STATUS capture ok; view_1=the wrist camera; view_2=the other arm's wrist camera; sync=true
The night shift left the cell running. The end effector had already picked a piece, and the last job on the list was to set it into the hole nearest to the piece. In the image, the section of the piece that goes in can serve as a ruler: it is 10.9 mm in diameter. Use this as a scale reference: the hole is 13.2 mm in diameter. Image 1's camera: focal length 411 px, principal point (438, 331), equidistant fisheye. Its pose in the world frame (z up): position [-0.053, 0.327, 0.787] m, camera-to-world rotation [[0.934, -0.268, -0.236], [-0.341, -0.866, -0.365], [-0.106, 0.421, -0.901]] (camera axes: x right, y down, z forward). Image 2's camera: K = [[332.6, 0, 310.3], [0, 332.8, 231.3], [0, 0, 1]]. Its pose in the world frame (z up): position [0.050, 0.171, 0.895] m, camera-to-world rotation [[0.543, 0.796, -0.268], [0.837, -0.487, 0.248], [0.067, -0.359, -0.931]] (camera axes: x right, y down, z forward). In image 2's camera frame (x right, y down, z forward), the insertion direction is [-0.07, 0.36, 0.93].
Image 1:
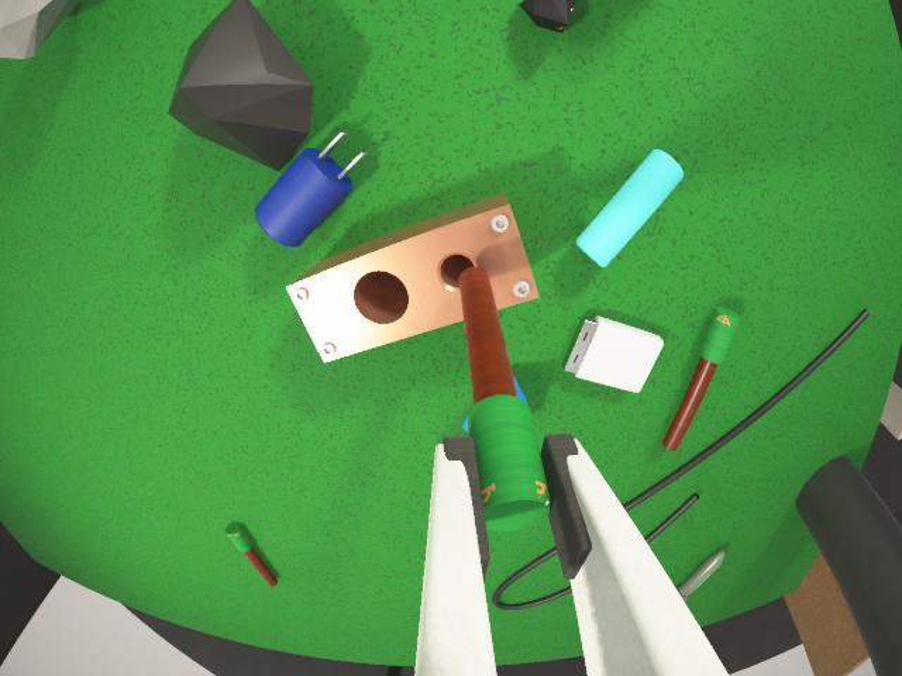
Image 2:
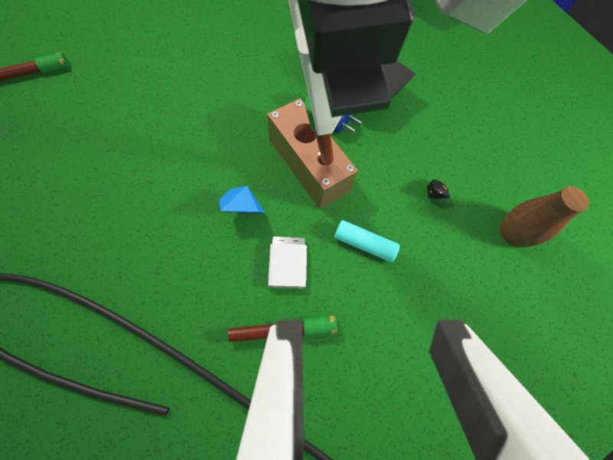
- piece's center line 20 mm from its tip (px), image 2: (325, 149)
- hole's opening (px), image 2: (324, 158)
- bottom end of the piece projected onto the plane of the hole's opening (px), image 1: (474, 273)

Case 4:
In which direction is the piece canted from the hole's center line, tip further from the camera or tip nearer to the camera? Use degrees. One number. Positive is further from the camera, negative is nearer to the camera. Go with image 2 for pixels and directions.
+12

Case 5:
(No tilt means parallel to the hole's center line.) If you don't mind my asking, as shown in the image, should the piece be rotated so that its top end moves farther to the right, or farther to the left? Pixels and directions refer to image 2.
Its top end should move 9° farther to the right.
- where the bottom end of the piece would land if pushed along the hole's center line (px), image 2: (326, 164)
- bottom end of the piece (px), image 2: (327, 158)
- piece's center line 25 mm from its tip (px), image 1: (482, 323)
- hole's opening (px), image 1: (457, 272)
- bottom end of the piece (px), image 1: (474, 280)
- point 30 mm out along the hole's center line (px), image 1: (451, 300)
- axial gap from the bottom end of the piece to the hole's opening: 9 mm

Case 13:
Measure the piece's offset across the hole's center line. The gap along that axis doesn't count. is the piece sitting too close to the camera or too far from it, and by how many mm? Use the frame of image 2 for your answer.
too close to the camera, 6 mm

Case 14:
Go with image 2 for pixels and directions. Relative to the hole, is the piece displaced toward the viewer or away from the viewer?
Toward the viewer
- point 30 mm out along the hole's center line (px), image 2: (328, 137)

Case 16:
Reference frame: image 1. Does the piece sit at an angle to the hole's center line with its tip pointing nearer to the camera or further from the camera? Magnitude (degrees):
12 degrees nearer

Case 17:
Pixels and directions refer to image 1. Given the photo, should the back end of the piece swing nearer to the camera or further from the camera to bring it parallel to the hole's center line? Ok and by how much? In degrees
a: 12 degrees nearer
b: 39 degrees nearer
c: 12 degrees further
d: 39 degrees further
a
